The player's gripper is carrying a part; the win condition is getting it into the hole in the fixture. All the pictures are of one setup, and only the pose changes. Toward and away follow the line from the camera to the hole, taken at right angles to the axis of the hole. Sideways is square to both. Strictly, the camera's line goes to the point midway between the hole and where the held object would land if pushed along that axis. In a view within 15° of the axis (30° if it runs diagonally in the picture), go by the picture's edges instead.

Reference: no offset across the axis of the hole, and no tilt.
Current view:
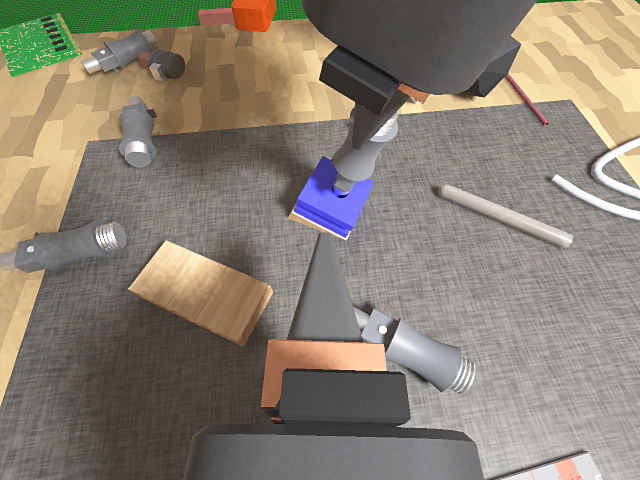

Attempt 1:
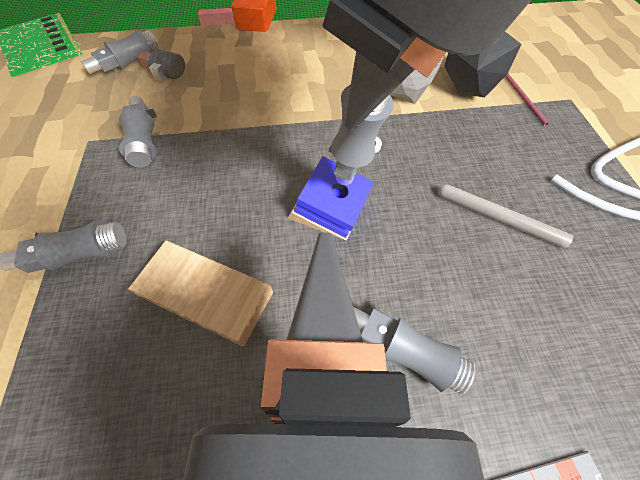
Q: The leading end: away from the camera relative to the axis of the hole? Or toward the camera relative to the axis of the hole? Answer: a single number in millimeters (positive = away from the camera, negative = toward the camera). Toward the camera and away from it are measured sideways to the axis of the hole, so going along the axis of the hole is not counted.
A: 1.1
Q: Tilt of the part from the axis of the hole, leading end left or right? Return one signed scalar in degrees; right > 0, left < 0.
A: 5.8
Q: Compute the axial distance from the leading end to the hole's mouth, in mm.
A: 12.4 mm

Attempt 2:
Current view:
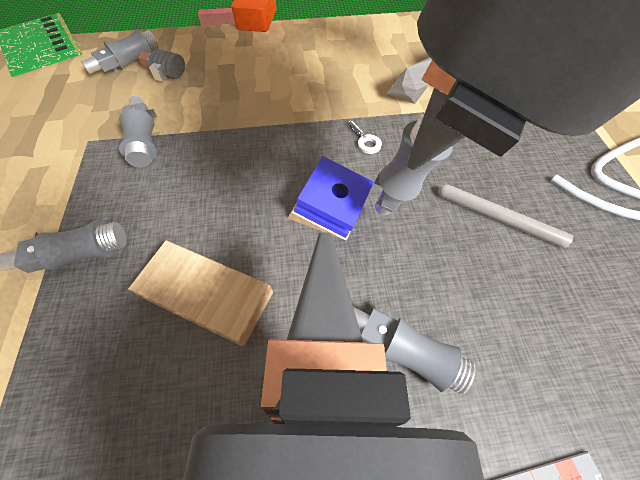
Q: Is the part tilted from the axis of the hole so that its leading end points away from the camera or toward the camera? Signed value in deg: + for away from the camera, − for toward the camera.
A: -1.9
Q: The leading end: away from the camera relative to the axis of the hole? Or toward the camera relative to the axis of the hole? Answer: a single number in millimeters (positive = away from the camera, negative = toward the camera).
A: -0.1
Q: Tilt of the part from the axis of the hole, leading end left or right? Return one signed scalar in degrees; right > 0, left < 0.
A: 3.1
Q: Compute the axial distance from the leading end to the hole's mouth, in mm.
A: 9.1 mm

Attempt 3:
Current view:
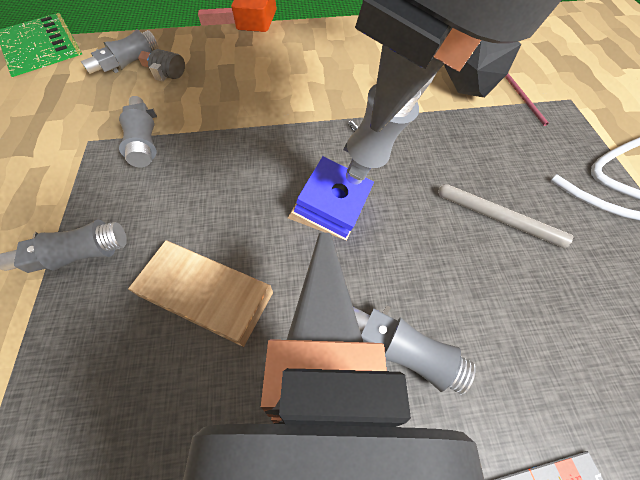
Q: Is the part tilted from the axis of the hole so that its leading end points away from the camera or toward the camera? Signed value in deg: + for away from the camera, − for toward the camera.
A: 0.0
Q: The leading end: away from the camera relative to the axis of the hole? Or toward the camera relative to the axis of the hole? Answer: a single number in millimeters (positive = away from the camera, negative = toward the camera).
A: 2.3
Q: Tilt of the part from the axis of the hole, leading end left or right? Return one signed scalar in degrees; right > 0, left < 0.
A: 0.0
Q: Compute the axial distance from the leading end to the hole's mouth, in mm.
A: 16.1 mm

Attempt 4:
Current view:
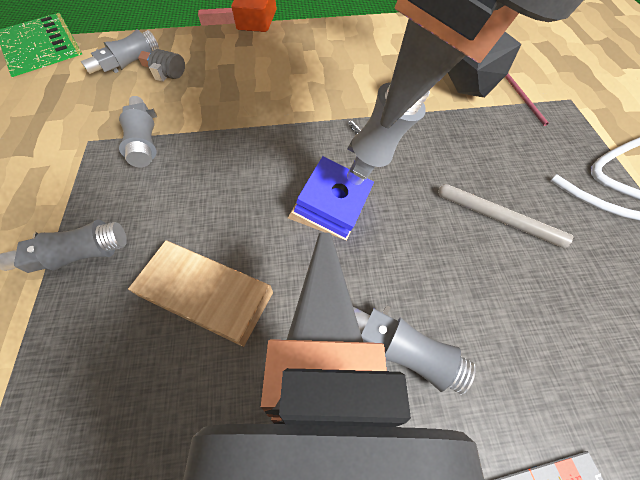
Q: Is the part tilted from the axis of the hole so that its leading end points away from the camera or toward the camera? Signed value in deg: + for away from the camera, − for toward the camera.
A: -4.6
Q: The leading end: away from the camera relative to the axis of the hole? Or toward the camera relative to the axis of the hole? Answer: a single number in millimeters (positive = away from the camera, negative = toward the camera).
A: 3.9
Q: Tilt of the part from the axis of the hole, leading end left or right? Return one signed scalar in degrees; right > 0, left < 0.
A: -2.5
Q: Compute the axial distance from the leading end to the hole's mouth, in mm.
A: 13.9 mm

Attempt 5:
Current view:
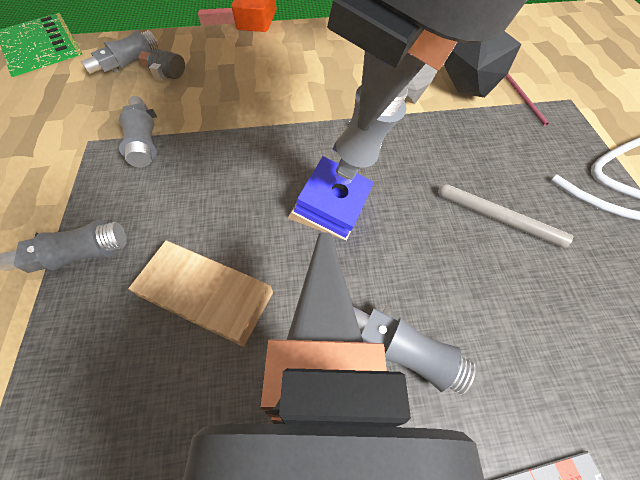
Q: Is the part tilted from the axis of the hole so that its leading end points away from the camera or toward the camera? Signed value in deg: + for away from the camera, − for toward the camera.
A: -1.3
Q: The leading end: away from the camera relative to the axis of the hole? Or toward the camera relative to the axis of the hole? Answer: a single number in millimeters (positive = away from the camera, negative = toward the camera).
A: 0.1
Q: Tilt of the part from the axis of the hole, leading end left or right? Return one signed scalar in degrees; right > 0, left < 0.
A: -0.6
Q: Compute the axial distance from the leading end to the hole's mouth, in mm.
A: 14.0 mm

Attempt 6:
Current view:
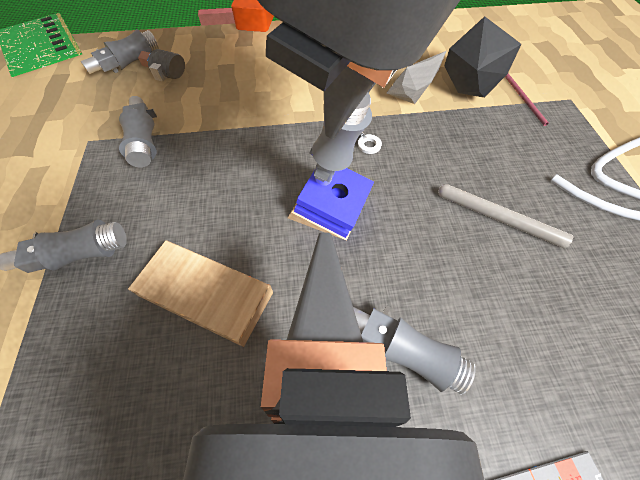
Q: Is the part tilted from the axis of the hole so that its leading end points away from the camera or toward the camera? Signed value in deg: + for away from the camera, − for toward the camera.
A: 0.9
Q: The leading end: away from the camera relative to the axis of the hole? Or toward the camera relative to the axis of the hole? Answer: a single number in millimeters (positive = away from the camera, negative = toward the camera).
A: 2.1
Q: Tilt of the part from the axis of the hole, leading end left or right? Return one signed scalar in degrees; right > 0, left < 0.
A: 0.3
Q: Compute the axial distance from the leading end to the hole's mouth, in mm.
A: 1.6 mm

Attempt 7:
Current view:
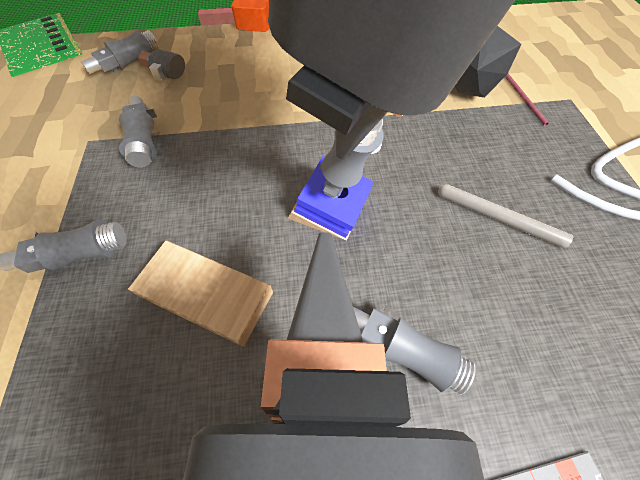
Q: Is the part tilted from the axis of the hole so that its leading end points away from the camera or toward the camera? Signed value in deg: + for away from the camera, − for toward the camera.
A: 3.1
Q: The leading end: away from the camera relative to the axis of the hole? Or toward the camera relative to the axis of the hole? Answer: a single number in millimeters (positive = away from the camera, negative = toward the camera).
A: -3.7
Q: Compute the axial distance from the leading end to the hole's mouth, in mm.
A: 0.4 mm
